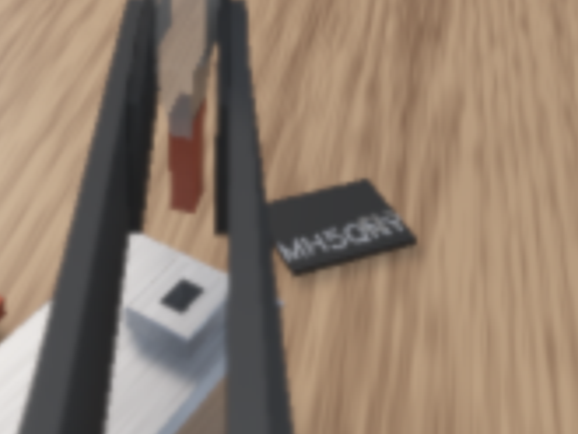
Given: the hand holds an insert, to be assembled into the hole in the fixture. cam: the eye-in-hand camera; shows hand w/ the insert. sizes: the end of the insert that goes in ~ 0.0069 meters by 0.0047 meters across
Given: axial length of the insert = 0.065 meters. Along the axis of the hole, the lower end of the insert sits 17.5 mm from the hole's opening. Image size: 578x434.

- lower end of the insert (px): (187, 200)
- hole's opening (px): (182, 295)
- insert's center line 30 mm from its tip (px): (187, 51)
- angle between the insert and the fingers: 90°
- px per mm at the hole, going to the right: 5.6
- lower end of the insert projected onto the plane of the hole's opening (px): (187, 278)
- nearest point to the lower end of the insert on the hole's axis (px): (181, 216)
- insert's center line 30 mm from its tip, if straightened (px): (187, 51)

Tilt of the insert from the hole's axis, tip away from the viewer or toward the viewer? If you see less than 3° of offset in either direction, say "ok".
ok

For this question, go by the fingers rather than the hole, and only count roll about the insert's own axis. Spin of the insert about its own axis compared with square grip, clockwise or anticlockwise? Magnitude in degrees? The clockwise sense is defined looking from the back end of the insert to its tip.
Unclear from this view: somewhere between 25° clockwise and 4° anticlockwise. A closer look or another angle would help.

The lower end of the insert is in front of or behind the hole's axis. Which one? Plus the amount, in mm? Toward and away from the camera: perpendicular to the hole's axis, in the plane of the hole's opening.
behind, 4.5 mm

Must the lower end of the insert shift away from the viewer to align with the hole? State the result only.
no

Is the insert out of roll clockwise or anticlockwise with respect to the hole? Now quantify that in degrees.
Unclear from this view: probably between 1° clockwise and 29° anticlockwise. A closer look or another angle would help.
